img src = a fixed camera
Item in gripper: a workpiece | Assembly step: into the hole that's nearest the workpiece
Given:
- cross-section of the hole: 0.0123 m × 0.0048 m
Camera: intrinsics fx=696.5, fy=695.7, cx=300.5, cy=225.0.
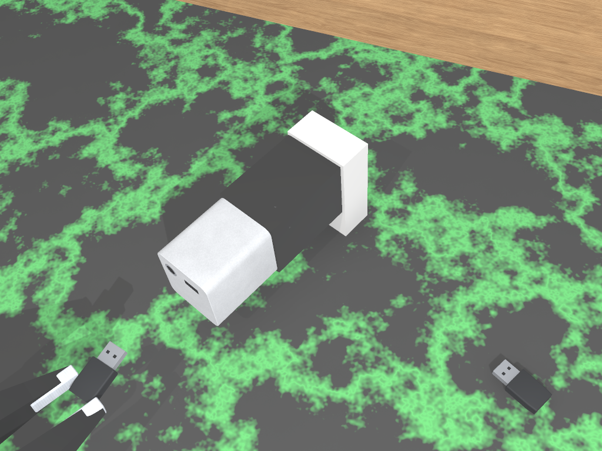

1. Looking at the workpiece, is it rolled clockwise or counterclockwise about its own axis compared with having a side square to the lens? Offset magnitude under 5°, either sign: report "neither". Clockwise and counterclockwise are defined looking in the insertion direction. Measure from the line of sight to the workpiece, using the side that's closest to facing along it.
Counterclockwise
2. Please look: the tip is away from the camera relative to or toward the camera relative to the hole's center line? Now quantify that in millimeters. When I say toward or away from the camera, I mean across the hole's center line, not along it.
Can't tell exactly from this view: probably between 3.0 mm toward and 9.0 mm away. I'd look again from closer, or from another side.
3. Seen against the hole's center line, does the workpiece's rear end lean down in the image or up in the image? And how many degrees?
Down, 12°
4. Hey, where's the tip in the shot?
(118, 347)
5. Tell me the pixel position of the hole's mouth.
(191, 287)
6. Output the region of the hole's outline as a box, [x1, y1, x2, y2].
[183, 279, 199, 294]
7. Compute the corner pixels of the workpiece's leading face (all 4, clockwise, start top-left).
(109, 340), (125, 351), (128, 353), (112, 343)
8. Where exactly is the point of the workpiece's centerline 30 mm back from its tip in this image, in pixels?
(85, 391)
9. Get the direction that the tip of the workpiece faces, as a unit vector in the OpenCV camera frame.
[0.54, -0.78, 0.33]
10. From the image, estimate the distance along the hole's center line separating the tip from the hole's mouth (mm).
54.5 mm
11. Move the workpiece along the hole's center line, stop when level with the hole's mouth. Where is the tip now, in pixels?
(188, 284)
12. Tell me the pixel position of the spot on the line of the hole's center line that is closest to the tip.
(122, 350)
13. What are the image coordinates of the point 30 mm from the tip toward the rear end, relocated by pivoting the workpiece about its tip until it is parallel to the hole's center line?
(77, 384)
